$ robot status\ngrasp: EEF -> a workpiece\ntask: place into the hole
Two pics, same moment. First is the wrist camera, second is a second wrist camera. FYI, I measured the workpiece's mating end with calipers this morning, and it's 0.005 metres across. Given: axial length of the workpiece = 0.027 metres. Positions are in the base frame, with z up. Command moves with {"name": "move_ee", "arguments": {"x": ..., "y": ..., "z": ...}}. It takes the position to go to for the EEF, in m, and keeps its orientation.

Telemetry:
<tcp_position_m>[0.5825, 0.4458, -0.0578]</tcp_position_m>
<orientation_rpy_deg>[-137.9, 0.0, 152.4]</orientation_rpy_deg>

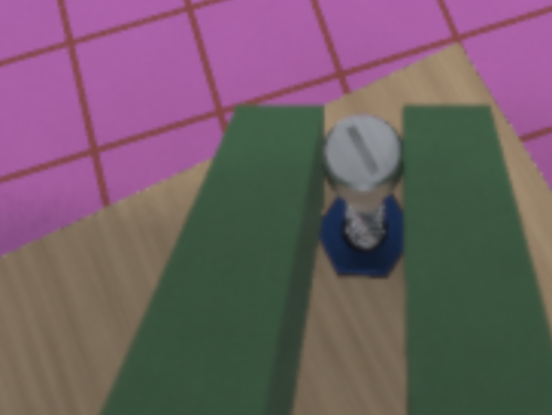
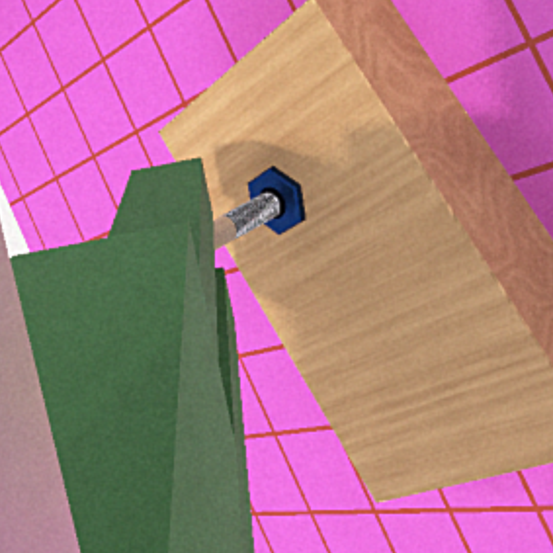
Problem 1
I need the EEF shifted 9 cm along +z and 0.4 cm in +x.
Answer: {"name": "move_ee", "arguments": {"x": 0.5865, "y": 0.4458, "z": 0.0322}}
